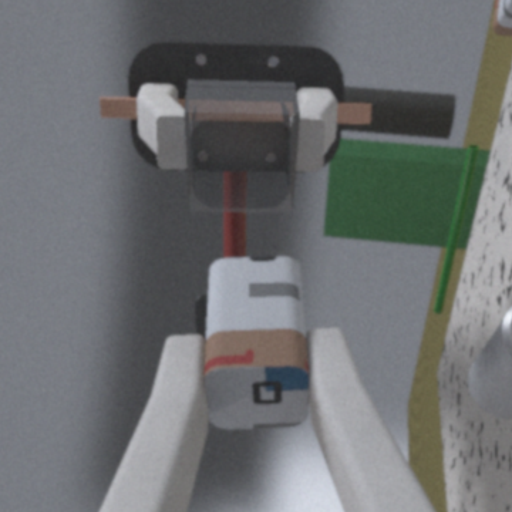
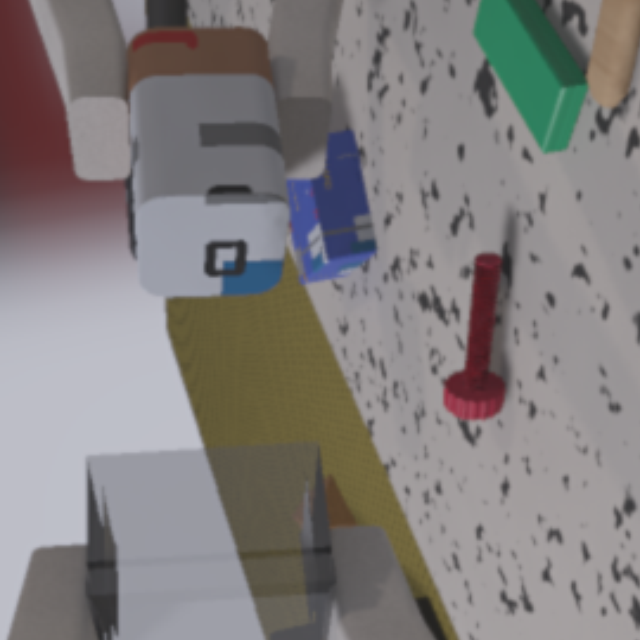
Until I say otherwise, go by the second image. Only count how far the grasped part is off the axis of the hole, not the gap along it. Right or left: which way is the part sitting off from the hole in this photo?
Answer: right

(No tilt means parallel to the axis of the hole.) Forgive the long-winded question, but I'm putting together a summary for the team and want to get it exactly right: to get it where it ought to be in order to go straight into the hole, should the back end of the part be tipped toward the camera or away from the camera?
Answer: Away

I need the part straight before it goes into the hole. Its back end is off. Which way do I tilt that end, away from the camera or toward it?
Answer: Away from the camera.

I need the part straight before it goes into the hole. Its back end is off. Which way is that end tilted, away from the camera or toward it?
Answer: Toward the camera.

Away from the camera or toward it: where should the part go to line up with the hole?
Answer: Away from it

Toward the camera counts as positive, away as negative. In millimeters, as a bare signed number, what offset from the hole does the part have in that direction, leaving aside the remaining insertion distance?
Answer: 16.2

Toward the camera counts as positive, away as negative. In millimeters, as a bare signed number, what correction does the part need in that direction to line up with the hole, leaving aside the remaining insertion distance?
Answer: -16.2
